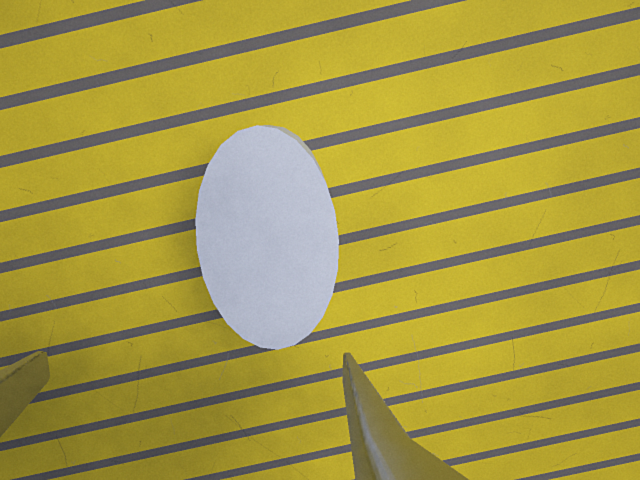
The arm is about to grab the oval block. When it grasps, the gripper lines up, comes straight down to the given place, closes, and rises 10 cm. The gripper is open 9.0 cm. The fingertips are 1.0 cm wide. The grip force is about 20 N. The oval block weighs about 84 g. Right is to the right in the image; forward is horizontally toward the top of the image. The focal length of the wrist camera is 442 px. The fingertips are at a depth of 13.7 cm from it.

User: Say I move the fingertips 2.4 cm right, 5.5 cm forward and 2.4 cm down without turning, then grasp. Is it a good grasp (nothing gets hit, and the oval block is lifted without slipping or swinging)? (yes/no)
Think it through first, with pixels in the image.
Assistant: Open fingertips: (138, 175) and (411, 181)
Their height above the table: 2.0 cm
Way in: clear.
The fingers overlap it by 2.4 cm from their tips.
Width at the pads: 3.8 cm
Once gripped, the pads press on it about 10° from head-on.
Weight: about 84 g
Center of mass: (273, 227), 1.6 cm horizontally from the middle of where it's gripped
The pads can hold that.
Answer: yes
